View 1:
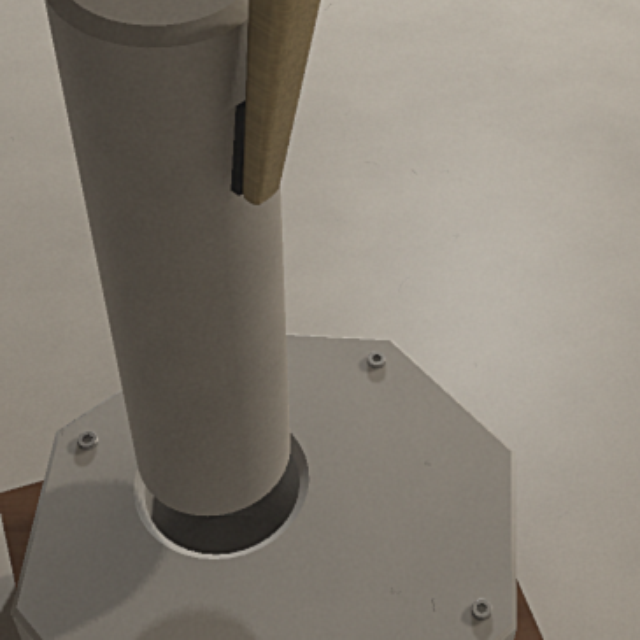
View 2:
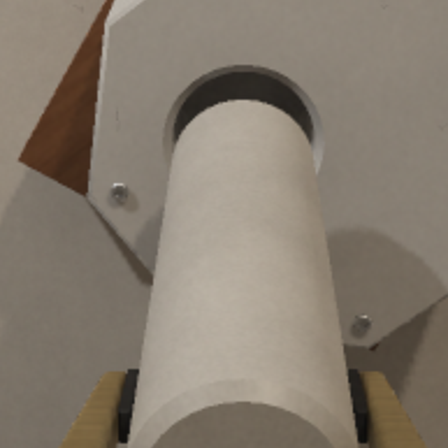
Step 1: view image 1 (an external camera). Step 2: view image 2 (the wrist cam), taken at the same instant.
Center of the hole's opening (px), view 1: (222, 480)
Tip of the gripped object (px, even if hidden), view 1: (215, 454)
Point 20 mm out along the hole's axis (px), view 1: (216, 429)
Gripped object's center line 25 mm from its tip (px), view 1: (206, 384)
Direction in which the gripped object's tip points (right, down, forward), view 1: [-0.13, 0.65, 0.75]
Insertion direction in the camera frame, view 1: [-0.13, 0.65, 0.75]
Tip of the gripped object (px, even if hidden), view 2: (243, 165)
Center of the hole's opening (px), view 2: (243, 143)
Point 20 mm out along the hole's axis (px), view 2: (243, 173)
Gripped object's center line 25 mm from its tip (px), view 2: (243, 206)
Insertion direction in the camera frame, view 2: [0.00, -0.35, 0.94]
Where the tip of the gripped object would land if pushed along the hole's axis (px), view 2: (243, 147)
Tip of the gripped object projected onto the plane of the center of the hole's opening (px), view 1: (218, 483)

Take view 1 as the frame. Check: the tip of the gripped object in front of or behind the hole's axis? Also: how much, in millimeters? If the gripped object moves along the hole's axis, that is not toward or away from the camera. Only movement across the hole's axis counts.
0.6 mm in front

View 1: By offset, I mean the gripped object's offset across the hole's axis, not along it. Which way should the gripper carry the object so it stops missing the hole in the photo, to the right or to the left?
It should carry it to the right.

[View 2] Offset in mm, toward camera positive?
-1.0 mm
